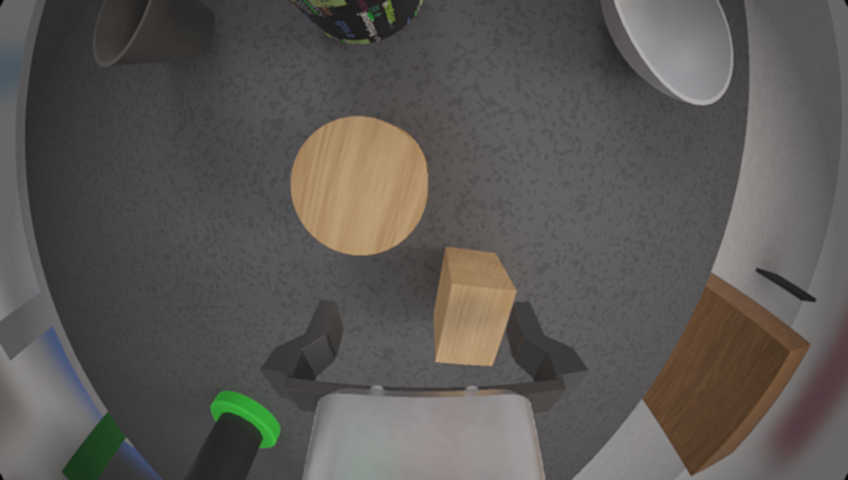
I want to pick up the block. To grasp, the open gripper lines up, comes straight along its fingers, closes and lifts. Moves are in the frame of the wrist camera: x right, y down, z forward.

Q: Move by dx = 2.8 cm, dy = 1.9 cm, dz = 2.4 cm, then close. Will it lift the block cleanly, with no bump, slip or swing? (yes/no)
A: yes

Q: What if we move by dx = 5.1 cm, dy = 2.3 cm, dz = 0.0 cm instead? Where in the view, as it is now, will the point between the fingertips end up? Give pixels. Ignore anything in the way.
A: [518, 355]

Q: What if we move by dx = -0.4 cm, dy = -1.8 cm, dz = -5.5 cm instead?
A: [414, 307]

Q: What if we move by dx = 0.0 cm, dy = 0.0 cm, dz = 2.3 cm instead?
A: [424, 308]

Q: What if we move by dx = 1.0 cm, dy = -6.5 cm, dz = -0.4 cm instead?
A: [444, 189]

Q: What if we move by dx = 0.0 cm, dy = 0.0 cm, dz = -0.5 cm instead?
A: [424, 320]

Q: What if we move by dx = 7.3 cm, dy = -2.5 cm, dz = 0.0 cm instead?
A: [560, 268]

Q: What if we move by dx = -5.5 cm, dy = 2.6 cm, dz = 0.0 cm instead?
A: [324, 359]

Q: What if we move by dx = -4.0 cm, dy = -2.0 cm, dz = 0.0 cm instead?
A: [346, 278]
